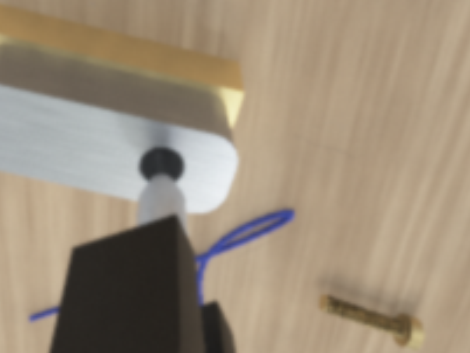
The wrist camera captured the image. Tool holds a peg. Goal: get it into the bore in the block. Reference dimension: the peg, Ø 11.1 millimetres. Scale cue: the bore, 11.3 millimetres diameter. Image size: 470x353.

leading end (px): (161, 185)
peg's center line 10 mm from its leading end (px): (161, 211)
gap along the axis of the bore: 0.5 cm
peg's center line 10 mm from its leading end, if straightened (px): (161, 214)
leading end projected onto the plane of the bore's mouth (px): (161, 171)
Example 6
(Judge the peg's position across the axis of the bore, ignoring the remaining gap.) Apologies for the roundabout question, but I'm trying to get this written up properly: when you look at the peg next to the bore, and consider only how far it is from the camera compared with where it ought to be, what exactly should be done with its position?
Move it closer to the camera
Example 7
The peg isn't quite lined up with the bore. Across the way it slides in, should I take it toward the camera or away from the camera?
toward
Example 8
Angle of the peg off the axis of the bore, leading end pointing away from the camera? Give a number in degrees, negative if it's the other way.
4
